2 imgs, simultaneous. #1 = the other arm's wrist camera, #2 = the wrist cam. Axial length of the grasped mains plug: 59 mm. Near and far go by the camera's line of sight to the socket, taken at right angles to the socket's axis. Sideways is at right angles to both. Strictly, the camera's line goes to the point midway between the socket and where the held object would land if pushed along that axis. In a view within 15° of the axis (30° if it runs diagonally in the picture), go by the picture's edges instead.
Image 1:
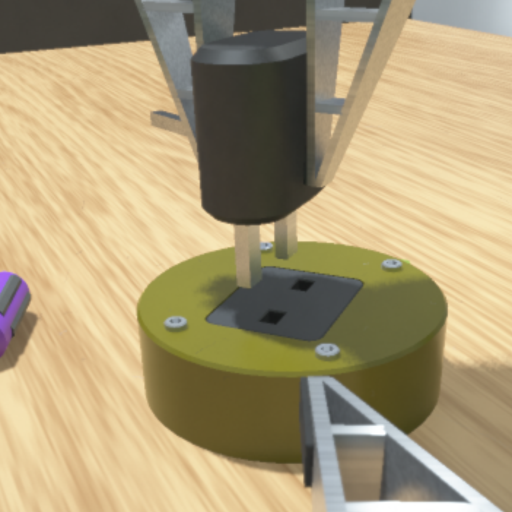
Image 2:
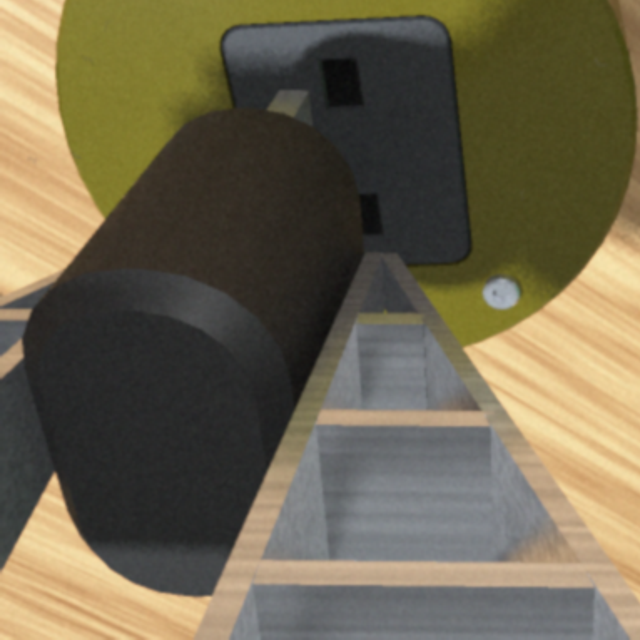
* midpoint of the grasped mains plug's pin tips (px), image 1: (268, 269)
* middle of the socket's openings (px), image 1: (287, 300)
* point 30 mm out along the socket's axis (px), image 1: (286, 194)
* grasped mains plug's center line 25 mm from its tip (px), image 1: (265, 179)
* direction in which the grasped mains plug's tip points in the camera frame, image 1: [0.04, 0.88, 0.48]
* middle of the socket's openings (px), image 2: (352, 152)
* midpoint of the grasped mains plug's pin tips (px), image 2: (305, 181)
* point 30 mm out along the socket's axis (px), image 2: (312, 257)
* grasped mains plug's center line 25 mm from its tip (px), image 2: (259, 274)
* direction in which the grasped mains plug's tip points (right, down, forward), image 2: [0.03, -0.51, 0.86]
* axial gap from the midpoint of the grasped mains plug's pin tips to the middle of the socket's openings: 8.3 mm
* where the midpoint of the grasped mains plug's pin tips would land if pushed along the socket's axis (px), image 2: (316, 155)
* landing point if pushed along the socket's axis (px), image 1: (269, 297)

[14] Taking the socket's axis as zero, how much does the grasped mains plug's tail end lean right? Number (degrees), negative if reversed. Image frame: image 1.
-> -1

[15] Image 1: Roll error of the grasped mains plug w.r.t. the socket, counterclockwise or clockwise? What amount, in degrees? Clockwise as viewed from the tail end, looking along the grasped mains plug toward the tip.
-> 4 degrees clockwise

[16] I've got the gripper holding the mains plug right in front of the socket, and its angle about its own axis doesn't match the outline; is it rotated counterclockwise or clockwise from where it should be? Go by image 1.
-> It's rotated 4° clockwise from where it should be.

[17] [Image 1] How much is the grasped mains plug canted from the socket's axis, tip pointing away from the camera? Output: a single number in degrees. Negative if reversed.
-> -1

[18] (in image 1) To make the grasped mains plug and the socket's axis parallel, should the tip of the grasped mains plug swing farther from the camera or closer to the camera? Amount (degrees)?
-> 1 degree farther

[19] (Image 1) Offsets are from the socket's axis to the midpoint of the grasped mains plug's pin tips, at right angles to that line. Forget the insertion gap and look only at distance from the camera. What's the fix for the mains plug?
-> Move it toward the camera.

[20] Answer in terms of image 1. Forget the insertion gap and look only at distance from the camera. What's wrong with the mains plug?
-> Too far from the camera.

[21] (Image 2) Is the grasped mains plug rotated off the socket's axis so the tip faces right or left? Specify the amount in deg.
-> 1 degree right

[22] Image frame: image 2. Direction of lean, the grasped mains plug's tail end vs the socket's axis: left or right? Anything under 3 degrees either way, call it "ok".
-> ok
